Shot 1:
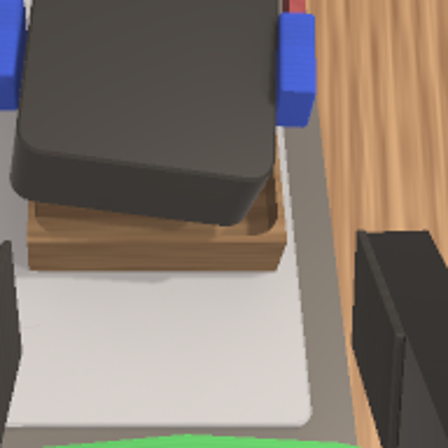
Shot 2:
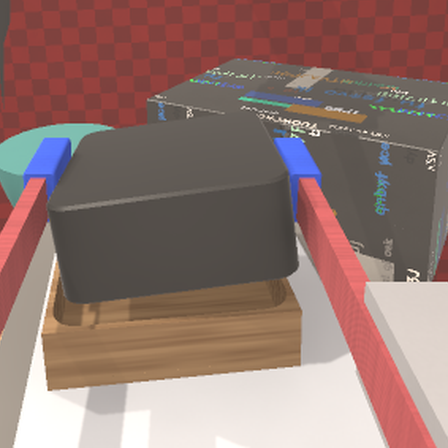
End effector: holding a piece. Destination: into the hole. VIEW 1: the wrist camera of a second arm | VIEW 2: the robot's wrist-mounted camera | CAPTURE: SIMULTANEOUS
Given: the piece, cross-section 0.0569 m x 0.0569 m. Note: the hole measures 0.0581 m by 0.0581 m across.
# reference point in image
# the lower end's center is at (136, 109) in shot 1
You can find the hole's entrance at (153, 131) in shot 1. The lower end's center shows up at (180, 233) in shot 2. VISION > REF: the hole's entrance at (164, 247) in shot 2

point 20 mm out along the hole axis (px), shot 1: (159, 83)
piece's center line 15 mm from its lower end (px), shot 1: (146, 77)
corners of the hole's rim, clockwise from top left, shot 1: (37, 36), (261, 38), (280, 235), (34, 234)
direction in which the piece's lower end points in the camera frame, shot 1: [-0.13, 0.38, 0.92]
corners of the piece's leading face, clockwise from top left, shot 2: (97, 203), (262, 180), (300, 276), (63, 306)
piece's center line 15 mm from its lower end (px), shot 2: (172, 183)
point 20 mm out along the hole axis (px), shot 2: (161, 184)
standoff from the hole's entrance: 5.8 mm
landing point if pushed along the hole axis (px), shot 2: (181, 251)
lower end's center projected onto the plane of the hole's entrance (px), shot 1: (134, 123)
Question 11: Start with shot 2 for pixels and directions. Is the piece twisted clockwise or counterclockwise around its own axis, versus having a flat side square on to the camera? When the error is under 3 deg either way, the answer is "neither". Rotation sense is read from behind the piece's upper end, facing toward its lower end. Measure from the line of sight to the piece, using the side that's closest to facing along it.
clockwise
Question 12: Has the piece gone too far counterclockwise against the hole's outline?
No
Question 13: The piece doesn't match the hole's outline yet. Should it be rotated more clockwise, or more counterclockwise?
It should be rotated more counterclockwise.
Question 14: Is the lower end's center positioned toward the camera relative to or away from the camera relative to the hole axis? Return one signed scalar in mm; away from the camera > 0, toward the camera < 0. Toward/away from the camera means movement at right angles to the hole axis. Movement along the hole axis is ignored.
-2.2
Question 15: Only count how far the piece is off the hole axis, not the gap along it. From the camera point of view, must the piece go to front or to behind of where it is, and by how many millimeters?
To behind, 2.2 mm
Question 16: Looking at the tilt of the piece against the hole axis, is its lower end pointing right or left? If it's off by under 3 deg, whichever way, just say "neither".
right
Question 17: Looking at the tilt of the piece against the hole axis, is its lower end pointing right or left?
right
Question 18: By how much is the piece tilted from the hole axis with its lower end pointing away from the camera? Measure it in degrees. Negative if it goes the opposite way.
-4
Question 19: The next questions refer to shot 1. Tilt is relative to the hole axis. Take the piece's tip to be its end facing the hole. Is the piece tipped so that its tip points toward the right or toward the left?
Its tip points toward the left.
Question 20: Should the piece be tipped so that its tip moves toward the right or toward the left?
Its tip should move toward the right.
